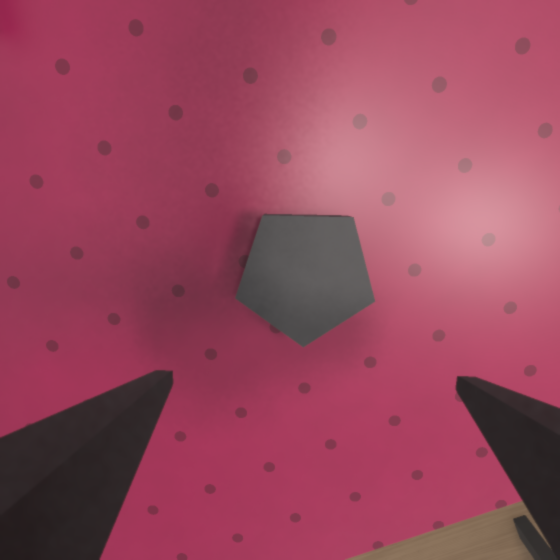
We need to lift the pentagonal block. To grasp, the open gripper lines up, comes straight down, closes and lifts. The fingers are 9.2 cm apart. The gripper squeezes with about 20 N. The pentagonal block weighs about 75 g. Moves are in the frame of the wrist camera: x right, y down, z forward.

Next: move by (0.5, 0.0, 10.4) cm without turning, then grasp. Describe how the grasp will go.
It slips out as the fingers close.

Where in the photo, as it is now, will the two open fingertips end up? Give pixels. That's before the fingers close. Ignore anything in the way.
(231, 330) and (382, 333)

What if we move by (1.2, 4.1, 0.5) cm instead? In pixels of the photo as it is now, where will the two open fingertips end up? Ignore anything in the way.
(211, 491) and (482, 497)
